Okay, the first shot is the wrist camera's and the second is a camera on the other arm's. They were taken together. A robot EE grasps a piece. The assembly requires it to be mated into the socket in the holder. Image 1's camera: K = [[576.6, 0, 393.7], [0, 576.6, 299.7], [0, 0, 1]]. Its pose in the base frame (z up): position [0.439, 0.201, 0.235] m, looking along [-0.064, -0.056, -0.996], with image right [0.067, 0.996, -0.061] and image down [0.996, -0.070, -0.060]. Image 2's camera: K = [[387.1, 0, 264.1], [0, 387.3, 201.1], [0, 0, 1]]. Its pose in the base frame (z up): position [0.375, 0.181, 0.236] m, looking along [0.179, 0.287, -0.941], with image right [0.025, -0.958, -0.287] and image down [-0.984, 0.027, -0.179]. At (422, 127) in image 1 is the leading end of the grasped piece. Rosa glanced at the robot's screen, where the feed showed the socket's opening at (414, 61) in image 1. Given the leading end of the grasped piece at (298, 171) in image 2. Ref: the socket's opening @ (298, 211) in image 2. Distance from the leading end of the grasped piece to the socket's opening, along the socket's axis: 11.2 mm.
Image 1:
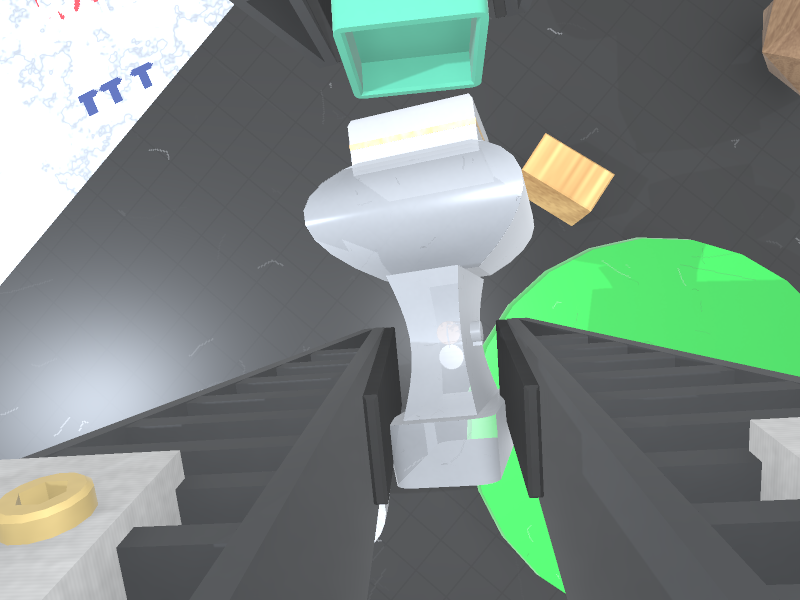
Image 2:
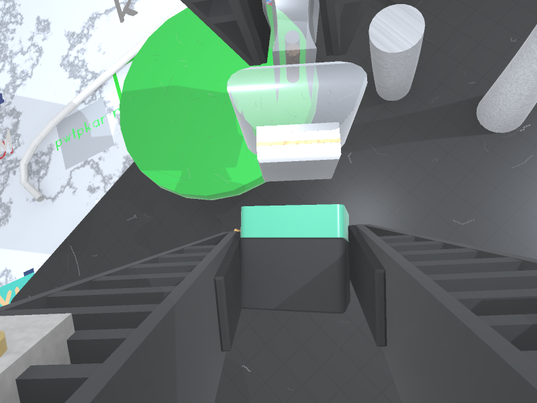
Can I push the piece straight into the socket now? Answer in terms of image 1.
Not yet. Swing the piece's rear end 3° to the left and 2° nearer to the camera, pivoting on its tip. Roll it 11° clockwise, as seen from its rear end. Move the piece 0.6 mm to the left and 2.3 mm nearer to the camera. Then slide it straight in.
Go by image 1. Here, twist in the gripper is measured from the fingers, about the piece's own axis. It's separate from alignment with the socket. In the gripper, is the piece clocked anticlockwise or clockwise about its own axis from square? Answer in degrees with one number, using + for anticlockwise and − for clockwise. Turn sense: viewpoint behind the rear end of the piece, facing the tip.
+11
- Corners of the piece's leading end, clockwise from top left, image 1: (350, 120), (468, 93), (484, 133), (385, 154)
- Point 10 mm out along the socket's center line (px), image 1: (417, 115)
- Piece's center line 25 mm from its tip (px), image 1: (439, 266)
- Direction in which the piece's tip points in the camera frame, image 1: [-0.12, -0.99, 0.07]
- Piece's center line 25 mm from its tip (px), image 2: (294, 86)
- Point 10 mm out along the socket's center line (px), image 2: (298, 174)
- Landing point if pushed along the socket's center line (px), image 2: (298, 212)
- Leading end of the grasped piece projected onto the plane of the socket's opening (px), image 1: (417, 67)
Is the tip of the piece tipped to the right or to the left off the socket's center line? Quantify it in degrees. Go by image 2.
3° right
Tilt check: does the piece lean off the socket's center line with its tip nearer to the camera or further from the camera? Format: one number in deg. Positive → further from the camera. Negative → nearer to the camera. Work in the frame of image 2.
-3
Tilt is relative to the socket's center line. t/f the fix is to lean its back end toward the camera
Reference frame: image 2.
true
